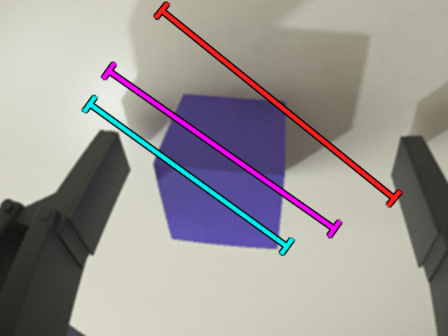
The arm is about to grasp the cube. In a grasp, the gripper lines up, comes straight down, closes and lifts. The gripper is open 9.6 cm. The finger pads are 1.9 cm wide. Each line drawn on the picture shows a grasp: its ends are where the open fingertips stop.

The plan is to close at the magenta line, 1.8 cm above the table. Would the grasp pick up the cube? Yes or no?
Yes
